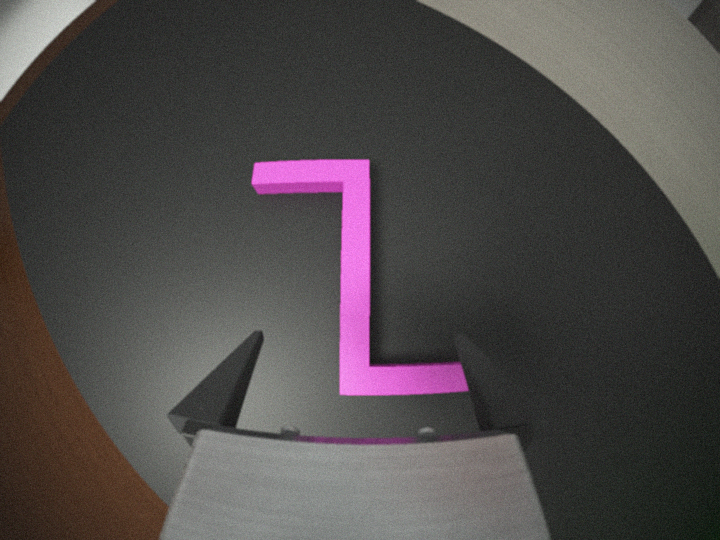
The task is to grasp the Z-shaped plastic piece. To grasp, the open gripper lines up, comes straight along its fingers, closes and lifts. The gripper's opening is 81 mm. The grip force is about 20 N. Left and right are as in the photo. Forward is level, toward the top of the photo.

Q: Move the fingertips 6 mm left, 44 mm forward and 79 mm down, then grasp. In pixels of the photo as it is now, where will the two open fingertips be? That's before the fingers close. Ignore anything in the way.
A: (291, 270) and (410, 272)

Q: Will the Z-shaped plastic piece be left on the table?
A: No
